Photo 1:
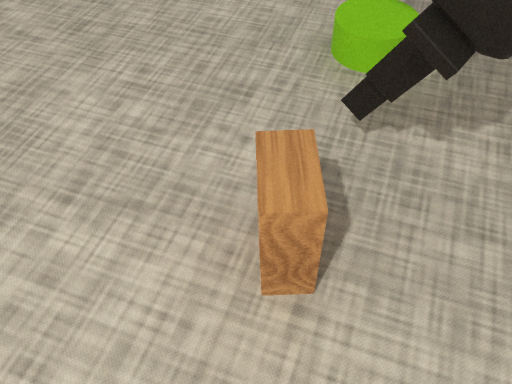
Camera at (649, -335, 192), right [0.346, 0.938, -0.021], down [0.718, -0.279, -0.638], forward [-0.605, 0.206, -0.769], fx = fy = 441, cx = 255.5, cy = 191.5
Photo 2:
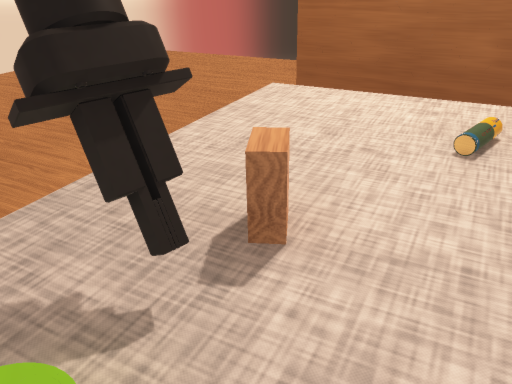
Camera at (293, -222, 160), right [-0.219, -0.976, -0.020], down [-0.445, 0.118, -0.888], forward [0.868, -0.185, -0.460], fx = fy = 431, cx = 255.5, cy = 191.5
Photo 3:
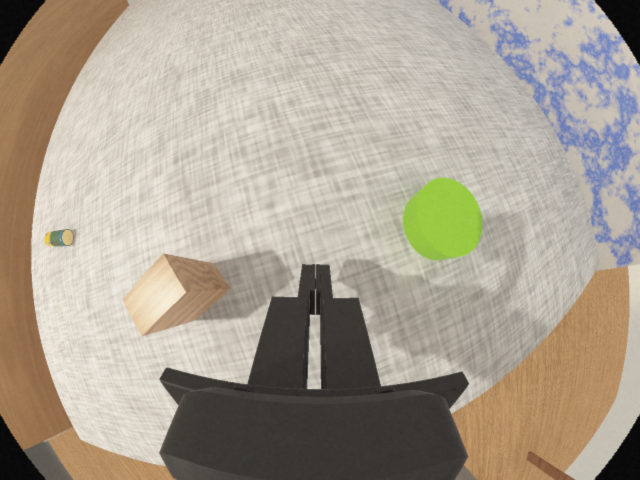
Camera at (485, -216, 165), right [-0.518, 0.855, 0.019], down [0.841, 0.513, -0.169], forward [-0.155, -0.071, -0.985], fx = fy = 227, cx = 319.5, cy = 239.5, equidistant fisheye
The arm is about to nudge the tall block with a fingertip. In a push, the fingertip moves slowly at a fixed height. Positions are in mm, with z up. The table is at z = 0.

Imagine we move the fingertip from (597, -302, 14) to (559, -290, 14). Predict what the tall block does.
It slides along with almost no turn.
